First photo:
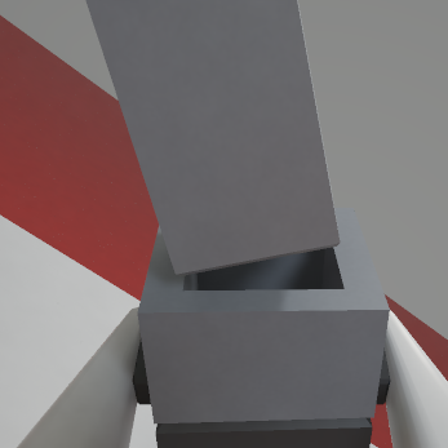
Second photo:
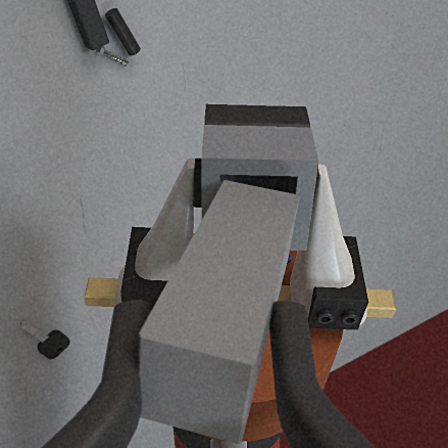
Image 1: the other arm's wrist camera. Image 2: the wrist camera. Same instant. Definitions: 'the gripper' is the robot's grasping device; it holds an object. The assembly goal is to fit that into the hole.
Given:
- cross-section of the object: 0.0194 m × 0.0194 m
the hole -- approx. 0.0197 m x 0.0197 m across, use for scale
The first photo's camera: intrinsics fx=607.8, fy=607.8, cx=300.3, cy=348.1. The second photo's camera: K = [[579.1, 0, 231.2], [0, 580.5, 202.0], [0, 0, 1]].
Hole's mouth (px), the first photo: [262, 252]
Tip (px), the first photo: [262, 234]
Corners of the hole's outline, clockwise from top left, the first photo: [193, 220], [326, 220], [344, 289], [182, 290]
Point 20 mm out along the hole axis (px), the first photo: [261, 96]
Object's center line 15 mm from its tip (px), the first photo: [233, 114]
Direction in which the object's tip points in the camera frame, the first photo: [0.20, 0.85, 0.49]
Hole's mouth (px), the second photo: [256, 206]
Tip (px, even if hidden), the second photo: [256, 220]
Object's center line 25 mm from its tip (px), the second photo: [236, 273]
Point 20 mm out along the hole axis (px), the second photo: [259, 257]
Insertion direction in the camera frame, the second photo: [0.00, -0.58, 0.81]
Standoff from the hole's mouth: 0.0034 m
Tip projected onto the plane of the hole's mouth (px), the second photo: [256, 212]
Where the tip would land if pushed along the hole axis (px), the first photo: [262, 258]
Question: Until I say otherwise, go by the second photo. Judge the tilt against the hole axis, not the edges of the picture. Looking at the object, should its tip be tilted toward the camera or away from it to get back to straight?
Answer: toward
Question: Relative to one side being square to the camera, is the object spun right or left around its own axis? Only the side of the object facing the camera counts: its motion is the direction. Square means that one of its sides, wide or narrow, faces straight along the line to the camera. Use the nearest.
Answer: Left
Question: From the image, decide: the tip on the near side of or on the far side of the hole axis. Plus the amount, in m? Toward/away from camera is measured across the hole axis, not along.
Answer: 0.0017 m to the far side
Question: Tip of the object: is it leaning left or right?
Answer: Right.
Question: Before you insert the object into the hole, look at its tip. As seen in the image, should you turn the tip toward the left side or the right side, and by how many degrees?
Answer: The left side, 12 degrees
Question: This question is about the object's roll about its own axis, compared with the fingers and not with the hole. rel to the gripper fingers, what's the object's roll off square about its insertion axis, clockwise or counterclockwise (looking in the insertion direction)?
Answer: clockwise
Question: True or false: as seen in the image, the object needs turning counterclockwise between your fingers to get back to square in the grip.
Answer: True
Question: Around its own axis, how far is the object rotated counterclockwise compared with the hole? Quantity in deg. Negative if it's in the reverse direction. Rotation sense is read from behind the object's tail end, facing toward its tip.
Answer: -4
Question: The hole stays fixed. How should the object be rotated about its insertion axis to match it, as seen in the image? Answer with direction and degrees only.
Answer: counterclockwise 4 degrees
